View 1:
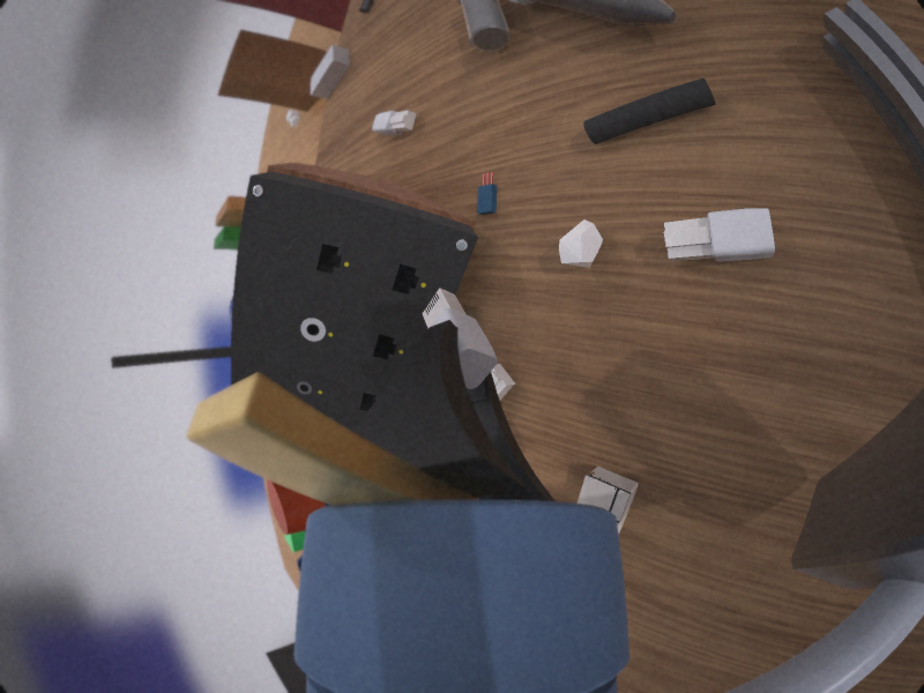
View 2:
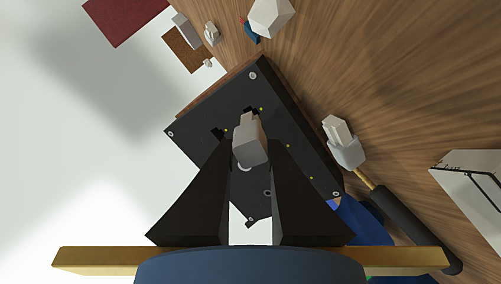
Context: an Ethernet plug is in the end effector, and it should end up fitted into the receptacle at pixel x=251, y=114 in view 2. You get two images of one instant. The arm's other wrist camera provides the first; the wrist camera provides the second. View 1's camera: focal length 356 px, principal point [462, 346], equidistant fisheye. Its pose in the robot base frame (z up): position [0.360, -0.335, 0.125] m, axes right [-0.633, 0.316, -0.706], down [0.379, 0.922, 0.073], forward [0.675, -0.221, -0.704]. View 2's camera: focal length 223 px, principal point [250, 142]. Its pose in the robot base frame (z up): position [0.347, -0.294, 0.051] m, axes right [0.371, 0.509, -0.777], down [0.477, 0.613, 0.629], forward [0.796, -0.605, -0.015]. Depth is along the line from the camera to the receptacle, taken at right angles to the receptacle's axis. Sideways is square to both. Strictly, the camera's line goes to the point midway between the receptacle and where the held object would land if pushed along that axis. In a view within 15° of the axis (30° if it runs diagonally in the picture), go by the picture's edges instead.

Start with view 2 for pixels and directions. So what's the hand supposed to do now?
Swing the Ethernet plug's back end 11° to the left and 9° further from the camera, pivoting on its tip. Roll it 13° anticlockwise, as seen from its back end. Move the Ethernet plug 1.4 mm to the left and 12.1 mm further from the camera. Then slide it straight in.

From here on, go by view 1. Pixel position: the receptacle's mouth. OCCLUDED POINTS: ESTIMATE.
[404, 279]

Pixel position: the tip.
[438, 303]

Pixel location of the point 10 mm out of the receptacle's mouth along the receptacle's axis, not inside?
[404, 287]

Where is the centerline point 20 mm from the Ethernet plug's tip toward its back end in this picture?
[455, 338]

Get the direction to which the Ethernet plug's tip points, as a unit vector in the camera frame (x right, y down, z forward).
[-0.31, -0.62, 0.72]

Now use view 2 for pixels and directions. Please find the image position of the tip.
[250, 121]

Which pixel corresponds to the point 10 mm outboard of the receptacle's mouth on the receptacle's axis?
[248, 121]

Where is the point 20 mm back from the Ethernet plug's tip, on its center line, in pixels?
[250, 138]

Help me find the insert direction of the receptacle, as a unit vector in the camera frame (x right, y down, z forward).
[0.24, -0.54, 0.81]

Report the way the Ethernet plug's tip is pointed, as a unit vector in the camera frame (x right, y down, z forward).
[0.00, -0.51, 0.86]

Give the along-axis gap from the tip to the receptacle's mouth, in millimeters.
28.7 mm

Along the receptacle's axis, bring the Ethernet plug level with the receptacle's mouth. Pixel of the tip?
[260, 101]

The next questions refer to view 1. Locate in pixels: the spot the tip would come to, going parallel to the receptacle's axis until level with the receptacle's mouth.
[432, 277]
